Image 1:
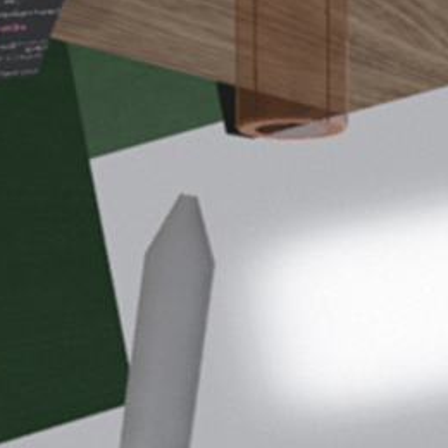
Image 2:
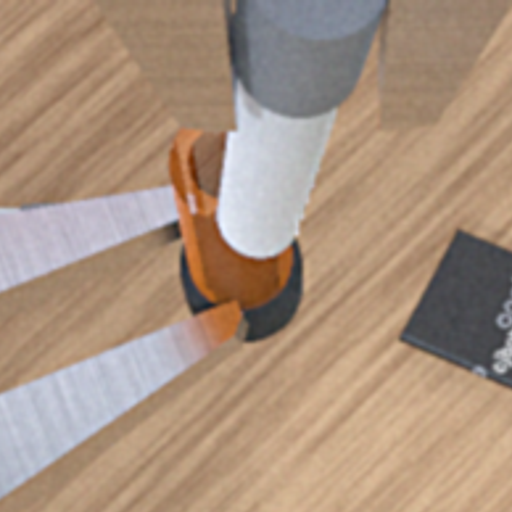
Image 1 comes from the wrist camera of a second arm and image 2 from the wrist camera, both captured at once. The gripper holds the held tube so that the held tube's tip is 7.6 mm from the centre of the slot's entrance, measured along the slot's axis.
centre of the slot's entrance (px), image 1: (292, 130)
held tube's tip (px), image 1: (188, 195)
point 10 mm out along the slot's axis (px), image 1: (292, 216)
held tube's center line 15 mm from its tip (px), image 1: (171, 325)
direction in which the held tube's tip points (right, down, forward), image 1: [0.14, -0.99, -0.04]
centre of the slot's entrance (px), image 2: (227, 161)
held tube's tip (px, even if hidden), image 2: (254, 236)
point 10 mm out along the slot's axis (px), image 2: (221, 117)
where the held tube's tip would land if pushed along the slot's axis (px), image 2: (257, 264)
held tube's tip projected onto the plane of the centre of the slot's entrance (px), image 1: (188, 128)

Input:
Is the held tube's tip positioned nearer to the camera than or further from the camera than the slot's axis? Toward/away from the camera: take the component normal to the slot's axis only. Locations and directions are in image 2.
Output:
nearer

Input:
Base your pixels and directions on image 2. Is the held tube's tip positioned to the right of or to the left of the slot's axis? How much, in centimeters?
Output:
0.19 cm right

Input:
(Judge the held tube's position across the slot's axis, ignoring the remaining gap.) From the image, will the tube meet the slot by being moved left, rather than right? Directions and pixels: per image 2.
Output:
Yes

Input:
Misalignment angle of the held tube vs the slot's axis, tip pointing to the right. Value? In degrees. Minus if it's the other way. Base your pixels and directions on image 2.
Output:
-5

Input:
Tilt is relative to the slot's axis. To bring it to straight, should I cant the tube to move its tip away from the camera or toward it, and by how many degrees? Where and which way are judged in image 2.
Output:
Tip toward the camera, 7°

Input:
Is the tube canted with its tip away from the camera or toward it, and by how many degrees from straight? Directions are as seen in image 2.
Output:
Tip away from the camera, 7°

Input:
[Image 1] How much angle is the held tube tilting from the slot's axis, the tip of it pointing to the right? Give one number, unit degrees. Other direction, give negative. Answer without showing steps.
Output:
+8

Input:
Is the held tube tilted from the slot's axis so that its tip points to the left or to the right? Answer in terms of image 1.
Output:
right
